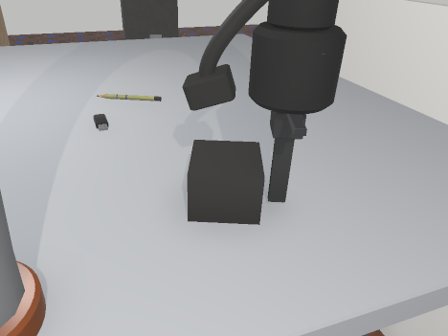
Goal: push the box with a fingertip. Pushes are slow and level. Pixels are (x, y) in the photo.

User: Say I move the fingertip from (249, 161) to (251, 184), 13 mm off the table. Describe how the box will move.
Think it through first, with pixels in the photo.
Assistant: In the photo, it goes mostly down.
The center of mass is at (225, 179). Projected to the push's height, it's at (224, 190).
The push's line passes right of the center of mass.
Pushing down, right of the center of mass, turns it clockwise.
Answer: It slides, and turns clockwise by about 20° (seen from above).
